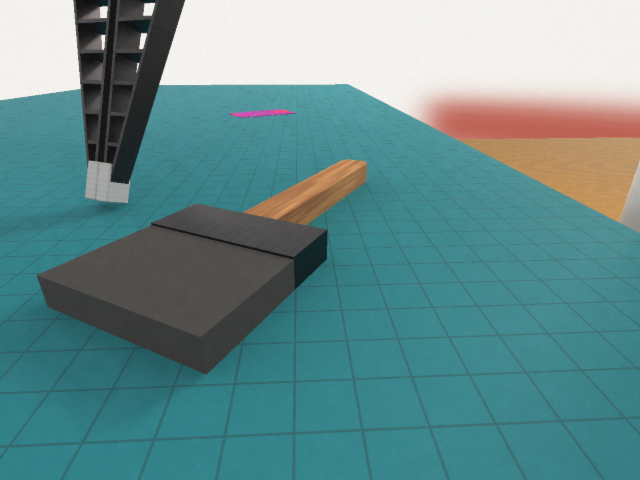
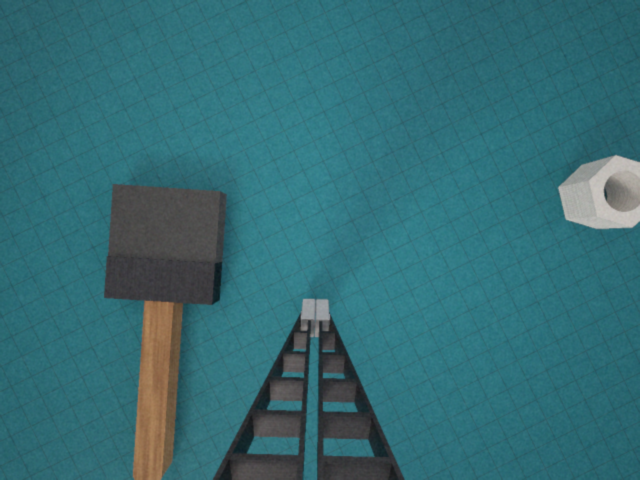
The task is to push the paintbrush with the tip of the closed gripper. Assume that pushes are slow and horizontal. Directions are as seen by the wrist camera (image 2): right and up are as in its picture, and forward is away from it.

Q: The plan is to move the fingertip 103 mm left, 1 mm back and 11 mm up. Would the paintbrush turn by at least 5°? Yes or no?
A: No

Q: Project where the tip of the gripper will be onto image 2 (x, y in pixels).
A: [157, 291]

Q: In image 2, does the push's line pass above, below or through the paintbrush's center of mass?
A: Through it

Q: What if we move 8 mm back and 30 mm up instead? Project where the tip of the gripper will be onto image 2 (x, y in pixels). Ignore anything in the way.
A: [315, 262]
